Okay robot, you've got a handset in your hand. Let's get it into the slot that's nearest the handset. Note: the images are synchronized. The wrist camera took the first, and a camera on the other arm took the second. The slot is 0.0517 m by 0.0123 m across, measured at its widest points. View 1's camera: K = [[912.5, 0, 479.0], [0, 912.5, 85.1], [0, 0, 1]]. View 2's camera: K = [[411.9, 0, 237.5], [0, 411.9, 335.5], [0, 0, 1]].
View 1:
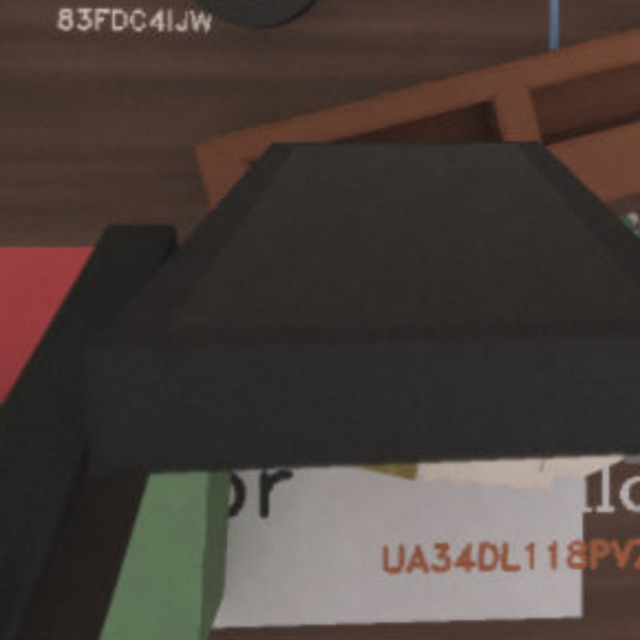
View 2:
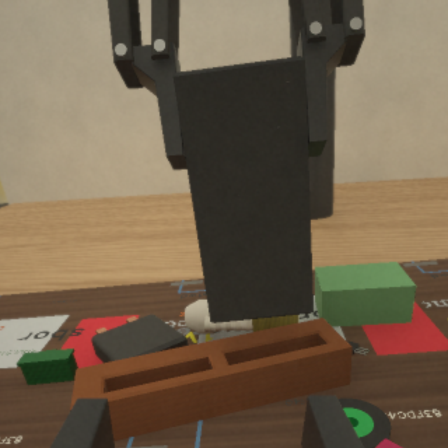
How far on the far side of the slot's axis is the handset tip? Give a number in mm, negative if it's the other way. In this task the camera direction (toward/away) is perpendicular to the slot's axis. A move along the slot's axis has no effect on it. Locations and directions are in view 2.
-1

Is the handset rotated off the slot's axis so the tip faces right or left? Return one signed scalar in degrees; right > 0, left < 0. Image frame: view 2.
1

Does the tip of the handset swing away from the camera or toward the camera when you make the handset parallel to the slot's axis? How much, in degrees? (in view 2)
Away, 4°

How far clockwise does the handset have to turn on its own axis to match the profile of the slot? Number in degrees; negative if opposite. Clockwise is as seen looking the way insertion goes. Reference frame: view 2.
-14

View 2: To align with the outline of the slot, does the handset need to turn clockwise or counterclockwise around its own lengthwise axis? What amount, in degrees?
Counterclockwise, 14°

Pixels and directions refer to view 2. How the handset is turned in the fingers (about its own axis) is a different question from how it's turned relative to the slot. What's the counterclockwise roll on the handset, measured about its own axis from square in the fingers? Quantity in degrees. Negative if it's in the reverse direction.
0

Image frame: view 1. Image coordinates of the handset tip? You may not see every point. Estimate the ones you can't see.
(407, 165)

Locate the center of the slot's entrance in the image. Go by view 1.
(378, 159)

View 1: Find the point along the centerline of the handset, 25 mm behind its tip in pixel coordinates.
(409, 193)

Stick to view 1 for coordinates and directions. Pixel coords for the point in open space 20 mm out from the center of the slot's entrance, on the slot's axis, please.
(374, 170)

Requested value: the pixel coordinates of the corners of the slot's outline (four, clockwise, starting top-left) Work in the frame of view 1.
(247, 163), (492, 99), (507, 157), (263, 221)

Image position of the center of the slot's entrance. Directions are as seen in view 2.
(275, 347)

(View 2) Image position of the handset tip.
(261, 315)

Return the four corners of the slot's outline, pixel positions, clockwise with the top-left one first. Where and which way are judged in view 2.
(223, 351), (318, 331), (328, 342), (229, 364)

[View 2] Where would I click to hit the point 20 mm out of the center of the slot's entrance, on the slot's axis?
(273, 311)

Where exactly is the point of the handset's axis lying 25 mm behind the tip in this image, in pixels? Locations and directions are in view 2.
(256, 265)

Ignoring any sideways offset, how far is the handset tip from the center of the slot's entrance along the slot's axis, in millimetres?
19 mm

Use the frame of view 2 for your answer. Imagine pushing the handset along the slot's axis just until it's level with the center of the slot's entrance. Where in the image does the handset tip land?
(263, 348)

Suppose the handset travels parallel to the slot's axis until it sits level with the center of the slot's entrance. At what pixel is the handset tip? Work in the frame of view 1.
(408, 156)
